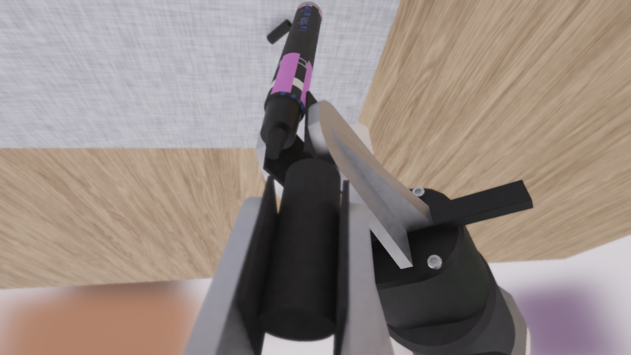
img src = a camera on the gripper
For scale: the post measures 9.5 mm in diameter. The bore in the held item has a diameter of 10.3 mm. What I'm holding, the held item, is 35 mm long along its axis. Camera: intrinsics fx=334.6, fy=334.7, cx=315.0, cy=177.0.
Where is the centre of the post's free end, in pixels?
(272, 154)

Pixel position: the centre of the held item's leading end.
(313, 178)

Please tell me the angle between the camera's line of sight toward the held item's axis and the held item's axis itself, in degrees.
45

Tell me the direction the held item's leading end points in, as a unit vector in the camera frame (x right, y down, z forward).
[0.08, -0.69, 0.72]

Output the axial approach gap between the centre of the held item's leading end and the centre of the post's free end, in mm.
0.1

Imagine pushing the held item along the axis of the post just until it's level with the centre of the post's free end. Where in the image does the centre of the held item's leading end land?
(313, 177)

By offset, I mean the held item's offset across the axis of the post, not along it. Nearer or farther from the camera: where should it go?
nearer

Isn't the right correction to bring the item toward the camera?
Yes
